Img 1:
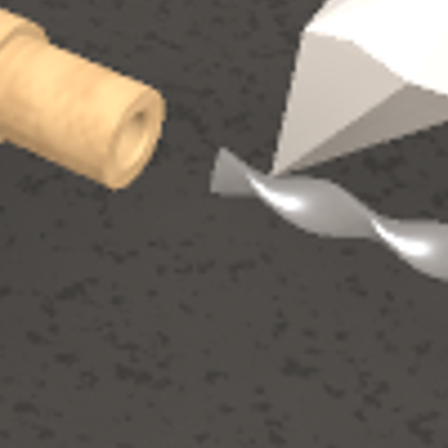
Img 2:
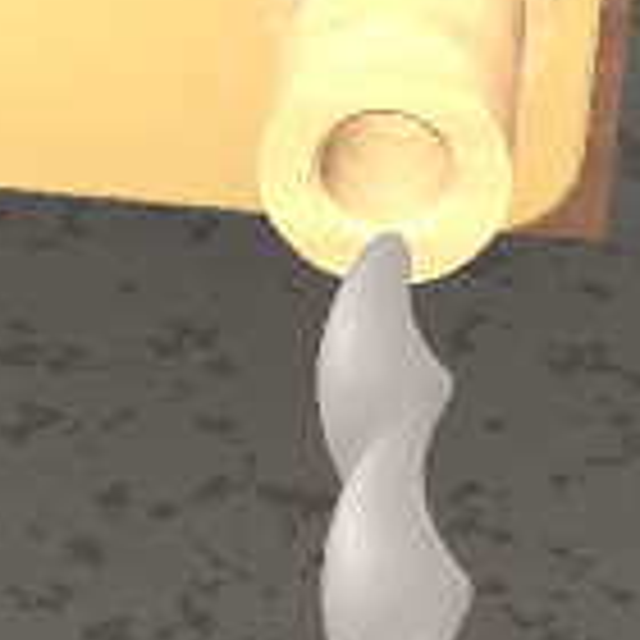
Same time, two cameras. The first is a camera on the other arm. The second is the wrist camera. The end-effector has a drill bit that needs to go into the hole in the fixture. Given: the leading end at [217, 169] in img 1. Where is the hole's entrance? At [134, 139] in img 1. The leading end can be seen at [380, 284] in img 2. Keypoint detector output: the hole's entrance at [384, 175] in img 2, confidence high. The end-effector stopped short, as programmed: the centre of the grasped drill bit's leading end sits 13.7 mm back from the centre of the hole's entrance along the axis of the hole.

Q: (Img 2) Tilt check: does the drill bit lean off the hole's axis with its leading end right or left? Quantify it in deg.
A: 6° left

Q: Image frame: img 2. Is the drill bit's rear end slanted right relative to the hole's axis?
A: yes
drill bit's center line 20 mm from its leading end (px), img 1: [346, 216]
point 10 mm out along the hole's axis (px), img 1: [192, 165]
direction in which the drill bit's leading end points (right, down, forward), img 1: [-0.87, -0.32, 0.38]
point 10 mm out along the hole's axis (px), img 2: [371, 258]
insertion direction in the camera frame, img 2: [0.08, -0.51, 0.85]
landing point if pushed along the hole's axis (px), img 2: [397, 169]
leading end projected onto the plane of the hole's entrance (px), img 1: [137, 134]
